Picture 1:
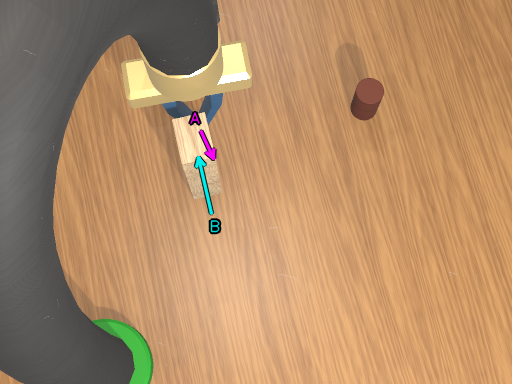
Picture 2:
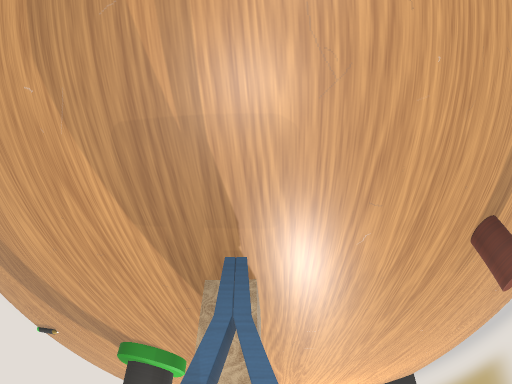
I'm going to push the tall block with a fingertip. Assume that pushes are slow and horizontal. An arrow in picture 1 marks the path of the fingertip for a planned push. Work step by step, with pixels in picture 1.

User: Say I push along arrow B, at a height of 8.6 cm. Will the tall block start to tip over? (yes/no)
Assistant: Center of mass: (199, 159)
Path: (211, 213) to (198, 157)
The push is 8.6 cm up, and the edge of the base is 2.1 cm past the center of mass.
Tipping takes table friction over about 0.2, and most tables have more.
Answer: yes
